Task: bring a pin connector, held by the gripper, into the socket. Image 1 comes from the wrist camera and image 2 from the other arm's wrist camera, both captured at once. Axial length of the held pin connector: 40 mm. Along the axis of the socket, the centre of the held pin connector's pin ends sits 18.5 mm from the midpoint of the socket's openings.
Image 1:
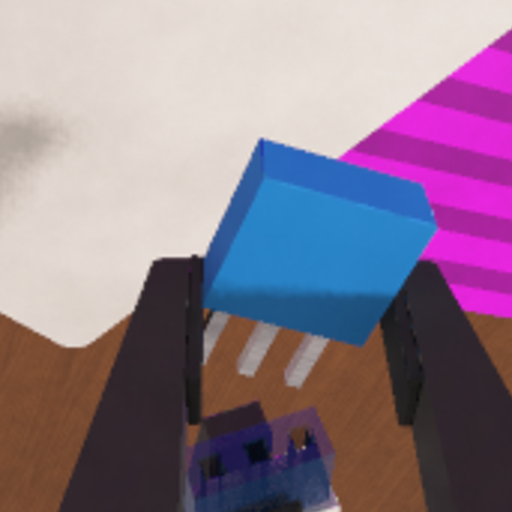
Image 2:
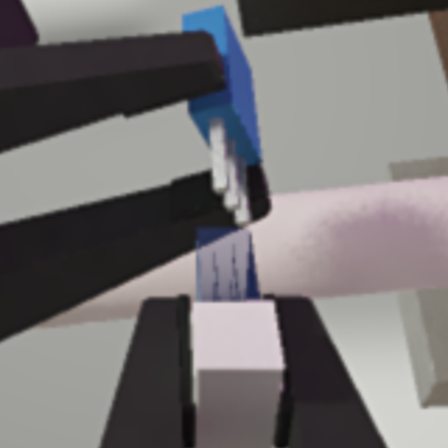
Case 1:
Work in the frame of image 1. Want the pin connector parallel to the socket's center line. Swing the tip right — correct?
Yes
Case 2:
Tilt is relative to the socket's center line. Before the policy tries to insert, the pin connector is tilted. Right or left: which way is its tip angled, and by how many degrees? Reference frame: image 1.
Left, 19 degrees
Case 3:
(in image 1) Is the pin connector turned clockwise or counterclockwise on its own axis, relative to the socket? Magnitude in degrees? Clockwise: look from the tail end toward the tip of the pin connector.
Clockwise, 19°
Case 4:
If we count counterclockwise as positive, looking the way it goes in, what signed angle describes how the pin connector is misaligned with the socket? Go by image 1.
-19°
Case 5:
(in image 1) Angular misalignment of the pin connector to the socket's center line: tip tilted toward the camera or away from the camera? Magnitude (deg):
Toward, 7°
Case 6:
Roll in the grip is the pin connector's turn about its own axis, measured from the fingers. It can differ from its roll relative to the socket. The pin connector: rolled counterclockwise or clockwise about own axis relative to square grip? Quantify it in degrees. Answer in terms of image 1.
Counterclockwise, 1°
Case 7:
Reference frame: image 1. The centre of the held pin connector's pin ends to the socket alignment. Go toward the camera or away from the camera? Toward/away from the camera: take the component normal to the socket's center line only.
Toward
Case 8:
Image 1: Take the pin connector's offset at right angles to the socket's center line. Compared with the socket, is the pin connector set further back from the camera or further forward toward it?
Further back
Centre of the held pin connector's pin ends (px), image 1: [245, 368]
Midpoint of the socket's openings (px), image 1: [257, 451]
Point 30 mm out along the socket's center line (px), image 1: [261, 342]
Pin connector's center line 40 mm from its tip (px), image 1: [347, 181]
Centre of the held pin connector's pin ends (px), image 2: [233, 207]
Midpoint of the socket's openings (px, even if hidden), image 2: [221, 279]
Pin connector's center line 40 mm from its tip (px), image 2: [218, 42]
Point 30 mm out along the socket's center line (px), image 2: [210, 164]
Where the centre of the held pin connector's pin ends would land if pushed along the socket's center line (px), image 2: [243, 282]
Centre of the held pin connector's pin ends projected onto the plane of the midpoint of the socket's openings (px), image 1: [243, 432]
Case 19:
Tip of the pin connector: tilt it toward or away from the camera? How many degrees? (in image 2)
Toward, 21°
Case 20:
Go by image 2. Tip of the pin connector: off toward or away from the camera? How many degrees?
Away, 21°
